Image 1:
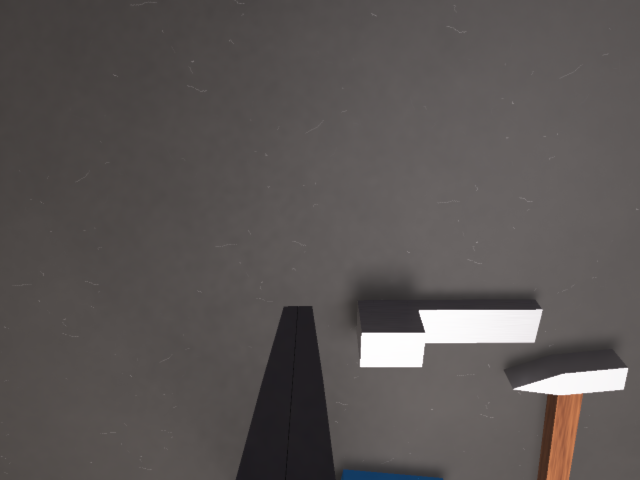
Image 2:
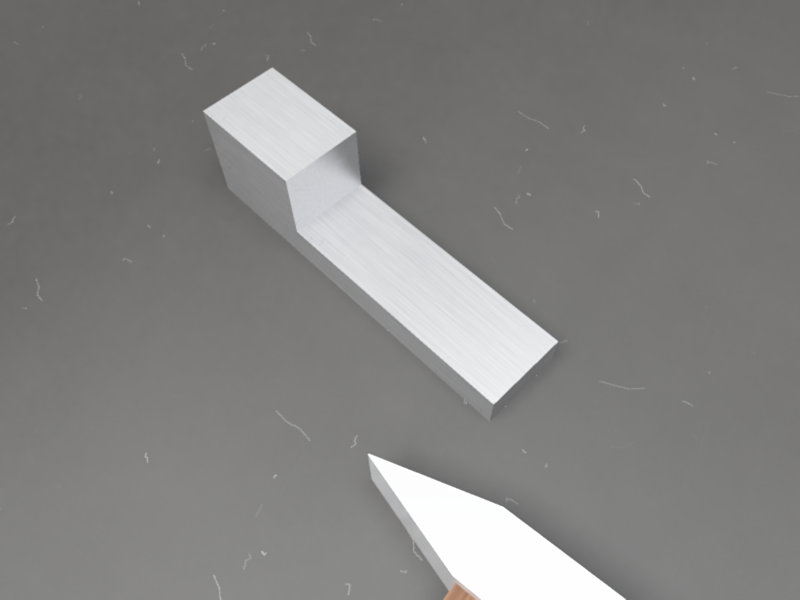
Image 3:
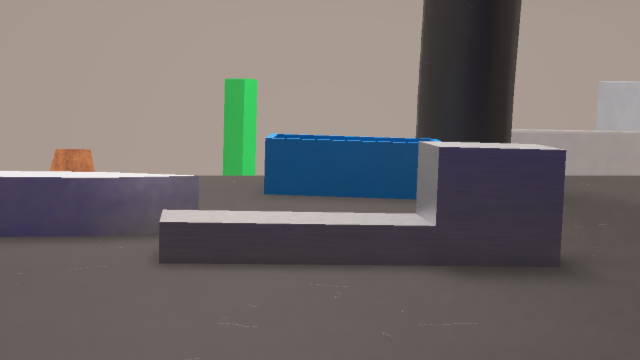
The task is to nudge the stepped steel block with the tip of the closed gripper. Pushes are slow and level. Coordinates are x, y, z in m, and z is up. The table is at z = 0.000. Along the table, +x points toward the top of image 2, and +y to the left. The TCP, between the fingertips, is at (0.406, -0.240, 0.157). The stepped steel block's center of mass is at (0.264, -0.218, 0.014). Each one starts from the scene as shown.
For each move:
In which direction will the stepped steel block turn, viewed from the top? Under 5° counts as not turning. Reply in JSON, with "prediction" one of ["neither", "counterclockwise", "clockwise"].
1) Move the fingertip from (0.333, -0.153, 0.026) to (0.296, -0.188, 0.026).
{"prediction": "neither"}
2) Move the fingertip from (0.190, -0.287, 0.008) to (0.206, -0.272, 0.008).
{"prediction": "neither"}
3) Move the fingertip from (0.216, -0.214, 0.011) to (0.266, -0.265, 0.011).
{"prediction": "counterclockwise"}
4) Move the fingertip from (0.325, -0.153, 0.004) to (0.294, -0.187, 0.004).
{"prediction": "neither"}
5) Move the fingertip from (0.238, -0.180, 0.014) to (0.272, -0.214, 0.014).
{"prediction": "clockwise"}
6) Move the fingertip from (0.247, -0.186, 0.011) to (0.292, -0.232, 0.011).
{"prediction": "clockwise"}
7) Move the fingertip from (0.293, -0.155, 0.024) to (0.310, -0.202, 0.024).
{"prediction": "clockwise"}
